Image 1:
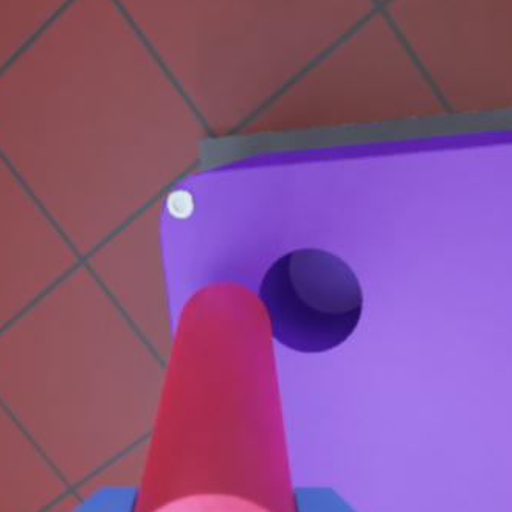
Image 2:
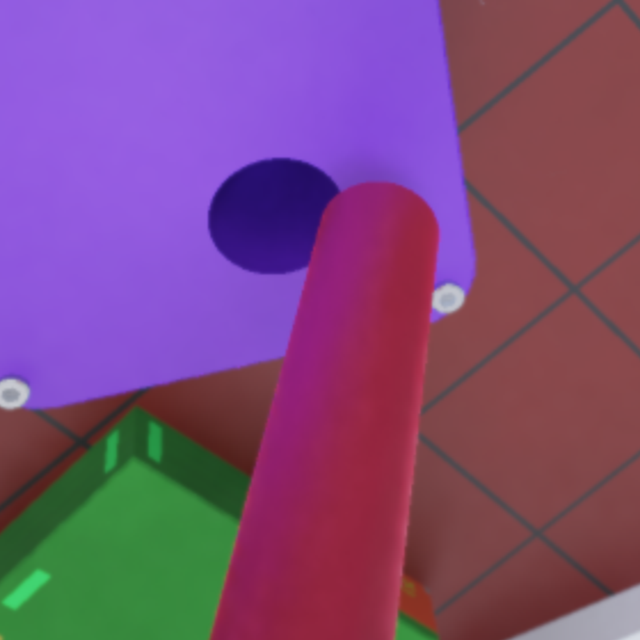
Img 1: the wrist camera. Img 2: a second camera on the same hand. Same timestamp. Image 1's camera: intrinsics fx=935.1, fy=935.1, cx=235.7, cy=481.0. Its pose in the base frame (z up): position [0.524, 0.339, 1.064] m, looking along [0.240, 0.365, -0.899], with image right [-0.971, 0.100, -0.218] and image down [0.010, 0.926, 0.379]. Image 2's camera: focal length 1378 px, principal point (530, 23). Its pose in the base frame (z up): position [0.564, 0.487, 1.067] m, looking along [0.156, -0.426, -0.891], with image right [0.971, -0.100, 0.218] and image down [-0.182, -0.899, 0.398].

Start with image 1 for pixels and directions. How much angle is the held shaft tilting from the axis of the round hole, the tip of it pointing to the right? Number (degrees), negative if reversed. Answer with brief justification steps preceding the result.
Tip at (224, 328)
50 mm back along its center line: (220, 418)
If it were straight, that would be at (142, 410)
The difference has a component of 74.8 px to the right
At about 6.86 px/mm, that's 74.8 / 6.86 = 10.9 mm
Its back end leans asin(10.9 / 50) = 13° that way, so its tip points to the left
=> -13
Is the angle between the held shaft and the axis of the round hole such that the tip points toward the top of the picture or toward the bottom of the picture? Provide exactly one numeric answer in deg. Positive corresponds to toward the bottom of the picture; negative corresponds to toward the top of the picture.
-1
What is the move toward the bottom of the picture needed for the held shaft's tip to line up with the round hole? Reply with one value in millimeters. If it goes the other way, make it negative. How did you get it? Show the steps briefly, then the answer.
Tip at (224, 328), round hole at (309, 301)
Gap along the axis ≈ 12.9 mm
Pushed straight in, it lands at (238, 314)
Its miss has a component of 15.6 px toward the bottom of the picture
Scale that way ≈ 4.98 px/mm
Offset = 15.6 / 4.98 = 3.1 mm
=> -3.1
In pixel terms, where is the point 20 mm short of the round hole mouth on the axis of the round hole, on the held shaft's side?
(293, 324)
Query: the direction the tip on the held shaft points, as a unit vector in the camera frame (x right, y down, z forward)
[0.00, -0.40, 0.92]
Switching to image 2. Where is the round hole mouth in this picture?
(277, 217)
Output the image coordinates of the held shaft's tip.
(379, 233)
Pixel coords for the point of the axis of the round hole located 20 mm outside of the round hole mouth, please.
(284, 291)
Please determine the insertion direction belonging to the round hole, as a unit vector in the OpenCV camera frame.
[-0.22, -0.40, 0.89]
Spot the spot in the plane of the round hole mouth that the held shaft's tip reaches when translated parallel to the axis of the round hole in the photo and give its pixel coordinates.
(369, 189)
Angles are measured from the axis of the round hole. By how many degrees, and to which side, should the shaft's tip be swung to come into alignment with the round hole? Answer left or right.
13 degrees, left
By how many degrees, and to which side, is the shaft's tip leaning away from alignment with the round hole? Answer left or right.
13 degrees, right
